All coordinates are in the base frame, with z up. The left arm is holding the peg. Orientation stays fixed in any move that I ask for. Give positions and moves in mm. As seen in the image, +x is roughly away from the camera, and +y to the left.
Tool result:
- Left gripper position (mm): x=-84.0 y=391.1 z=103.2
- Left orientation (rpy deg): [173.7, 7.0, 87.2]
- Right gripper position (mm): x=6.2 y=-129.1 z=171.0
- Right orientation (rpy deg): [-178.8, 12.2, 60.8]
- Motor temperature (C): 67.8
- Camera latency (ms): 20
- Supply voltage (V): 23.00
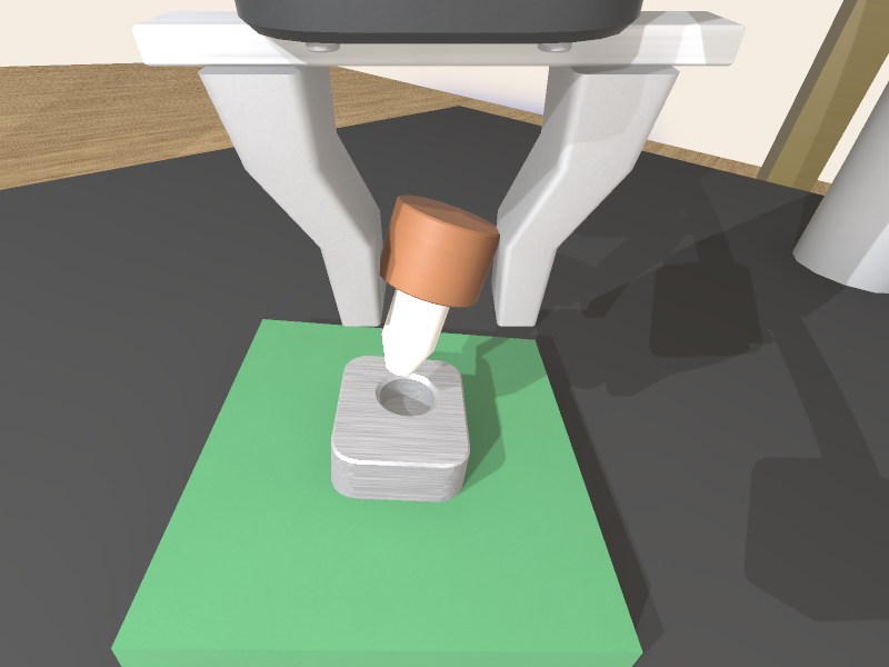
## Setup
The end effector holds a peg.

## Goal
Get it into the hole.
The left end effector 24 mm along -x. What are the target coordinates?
x=-108.0 y=391.1 z=103.2
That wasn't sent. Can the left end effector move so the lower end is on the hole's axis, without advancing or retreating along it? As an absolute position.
x=-80.2 y=387.8 z=103.2
